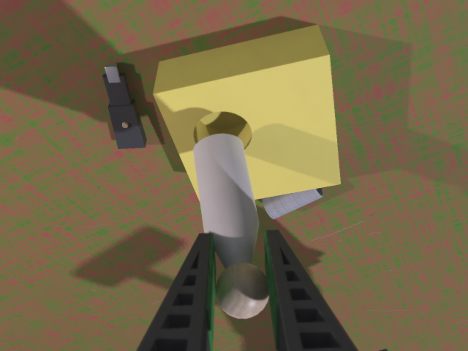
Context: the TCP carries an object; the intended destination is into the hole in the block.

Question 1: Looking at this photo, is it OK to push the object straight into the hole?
No. Tilt the object's back end 8 degrees left and 16 degrees toward the camera, pivoting on its leading end. Move the object 2 mm right and 3 mm away from the camera. Then push it straight in.
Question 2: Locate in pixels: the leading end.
(218, 147)
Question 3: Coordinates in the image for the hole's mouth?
(222, 135)
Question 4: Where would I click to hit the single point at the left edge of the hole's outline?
(193, 135)
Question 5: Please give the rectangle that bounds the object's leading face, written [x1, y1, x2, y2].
[194, 133, 241, 161]
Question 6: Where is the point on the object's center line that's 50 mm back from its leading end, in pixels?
(236, 253)
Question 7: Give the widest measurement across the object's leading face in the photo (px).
48 px
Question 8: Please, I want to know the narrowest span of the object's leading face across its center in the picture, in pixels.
27 px
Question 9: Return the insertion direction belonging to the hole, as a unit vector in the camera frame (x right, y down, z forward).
[-0.03, -0.70, 0.72]
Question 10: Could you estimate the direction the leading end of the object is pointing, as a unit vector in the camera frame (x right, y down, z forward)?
[-0.16, -0.86, 0.49]
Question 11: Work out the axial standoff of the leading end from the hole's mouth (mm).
13 mm
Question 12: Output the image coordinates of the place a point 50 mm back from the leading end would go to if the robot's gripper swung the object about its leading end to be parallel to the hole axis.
(218, 236)
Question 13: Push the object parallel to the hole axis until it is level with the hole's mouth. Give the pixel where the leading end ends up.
(218, 129)
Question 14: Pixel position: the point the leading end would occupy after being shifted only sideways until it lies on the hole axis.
(223, 153)
